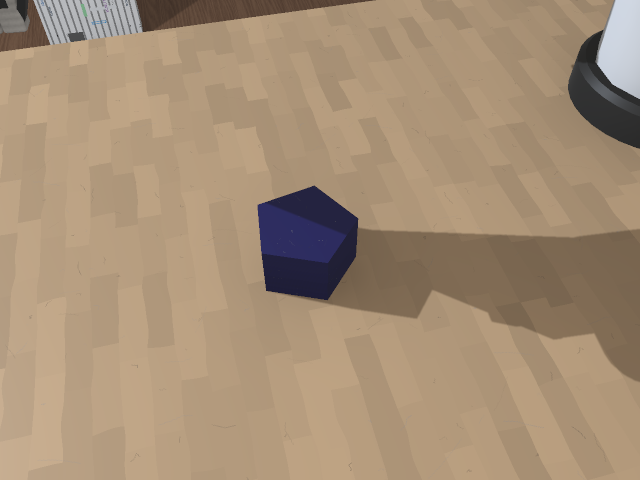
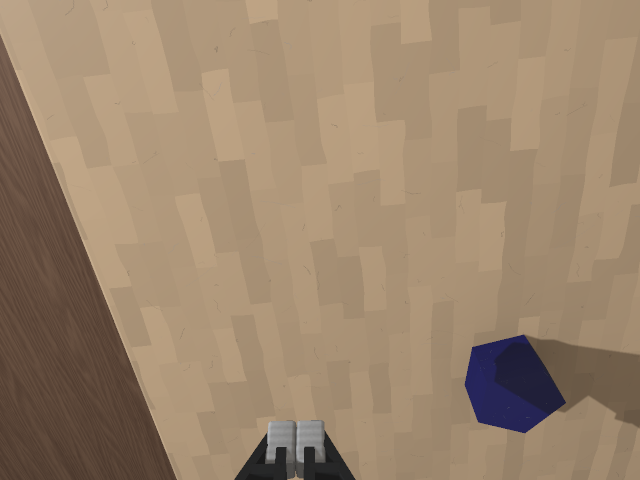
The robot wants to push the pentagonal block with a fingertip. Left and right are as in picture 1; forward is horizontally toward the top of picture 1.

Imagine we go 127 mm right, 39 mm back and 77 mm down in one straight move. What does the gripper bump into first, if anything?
The pentagonal block
